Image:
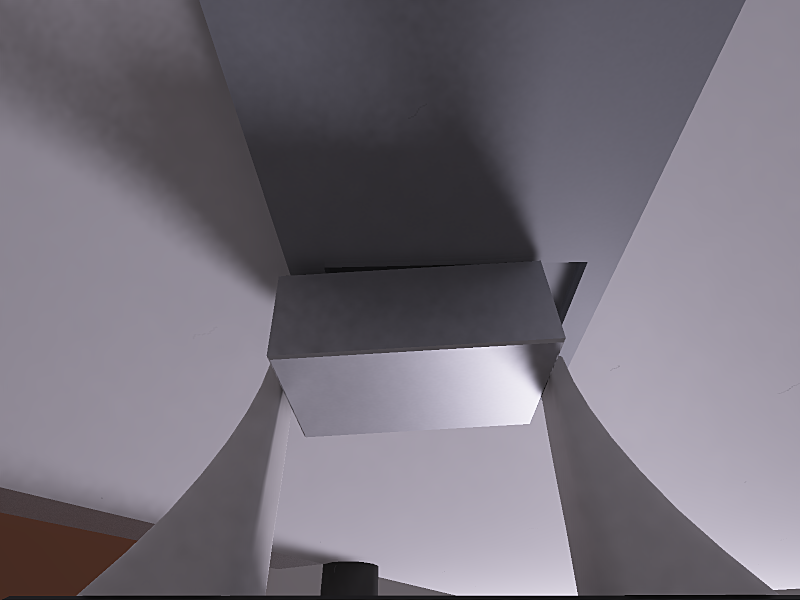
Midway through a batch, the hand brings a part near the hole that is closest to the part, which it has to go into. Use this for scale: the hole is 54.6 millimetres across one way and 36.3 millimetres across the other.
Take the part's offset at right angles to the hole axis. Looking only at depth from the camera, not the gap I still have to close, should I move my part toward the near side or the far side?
Toward the far side.
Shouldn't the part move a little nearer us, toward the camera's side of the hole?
No
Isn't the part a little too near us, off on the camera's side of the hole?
Yes
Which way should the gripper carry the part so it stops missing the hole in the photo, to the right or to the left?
It should carry it to the right.
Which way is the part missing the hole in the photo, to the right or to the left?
It's missing it to the left.
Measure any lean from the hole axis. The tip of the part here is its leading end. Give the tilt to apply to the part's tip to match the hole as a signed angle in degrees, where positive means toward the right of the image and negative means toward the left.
+3°
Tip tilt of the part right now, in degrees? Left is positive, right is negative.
+3°
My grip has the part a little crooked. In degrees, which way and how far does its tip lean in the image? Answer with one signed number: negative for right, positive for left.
3°
